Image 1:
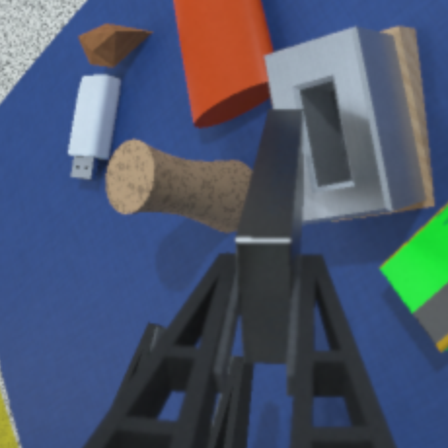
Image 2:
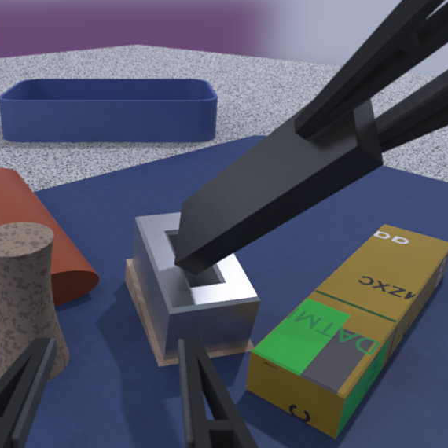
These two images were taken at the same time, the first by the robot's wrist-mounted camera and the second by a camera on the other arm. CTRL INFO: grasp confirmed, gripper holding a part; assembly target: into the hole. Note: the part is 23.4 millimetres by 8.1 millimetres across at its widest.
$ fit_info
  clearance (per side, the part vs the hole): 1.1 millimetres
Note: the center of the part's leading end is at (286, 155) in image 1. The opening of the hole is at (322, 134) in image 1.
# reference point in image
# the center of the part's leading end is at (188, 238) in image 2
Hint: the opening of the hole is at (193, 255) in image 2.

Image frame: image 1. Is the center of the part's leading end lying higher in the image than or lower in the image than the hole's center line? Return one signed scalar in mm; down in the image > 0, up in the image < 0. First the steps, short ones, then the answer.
Leading end at (286, 155), hole at (322, 134)
Gap along the axis ≈ 11.2 mm
Pushed straight in, it lands at (311, 152)
Its miss has a component of 16.3 px down in the image
Scale that way ≈ 3.95 px/mm
Offset = 16.3 / 3.95 = 4.1 mm
Answer: +4.1
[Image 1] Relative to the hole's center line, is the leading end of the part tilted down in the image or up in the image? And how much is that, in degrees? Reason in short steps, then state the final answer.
Leading end at (286, 155)
50 mm back along its center line: (271, 263)
If it were straight, that would be at (131, 172)
The difference has a component of 100.0 px down in the image
At about 5.73 px/mm, that's 100.0 / 5.73 = 17.5 mm
Its rear end leans asin(17.5 / 50) = 20° that way, so its leading end points up in the image
Answer: up, 20 degrees
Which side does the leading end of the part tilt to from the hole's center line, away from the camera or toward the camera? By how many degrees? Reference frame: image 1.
away, 29 degrees
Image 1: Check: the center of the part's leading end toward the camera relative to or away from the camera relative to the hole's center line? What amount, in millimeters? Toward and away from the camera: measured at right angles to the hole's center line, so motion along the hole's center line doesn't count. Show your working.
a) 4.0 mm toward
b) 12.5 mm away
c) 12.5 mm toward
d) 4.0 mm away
Image 1: leading end at (286, 155), hole at (322, 134)
Image 2: leading end at (188, 238), hole at (193, 255)
Let g be the gap along the axis, d the offset away from image 1's camera, and s the offset downward in image 1
s ≈ 4.1 mm
In image 1 it looks 9.0 mm out along the axis: 0.51 g + 0.86 d - 0.02 s = 9.0
In image 2 it looks 4.9 mm out along the axis: 0.75 g - 0.21 d - 0.63 s = 4.9
Solving: g = 11.1 mm, d = 4.0 mm
Answer: d
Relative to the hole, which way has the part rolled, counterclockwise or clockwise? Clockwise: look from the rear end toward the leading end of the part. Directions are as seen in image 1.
clockwise
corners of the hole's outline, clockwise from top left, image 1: (296, 89), (330, 80), (349, 181), (315, 187)
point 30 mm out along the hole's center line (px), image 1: (250, 140)
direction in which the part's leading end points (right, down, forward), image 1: [0.03, -0.30, 0.96]
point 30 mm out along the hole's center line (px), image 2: (205, 179)
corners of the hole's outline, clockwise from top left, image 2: (168, 232), (196, 229), (221, 280), (190, 285)
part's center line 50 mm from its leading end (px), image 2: (317, 149)
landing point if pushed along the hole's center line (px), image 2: (184, 264)
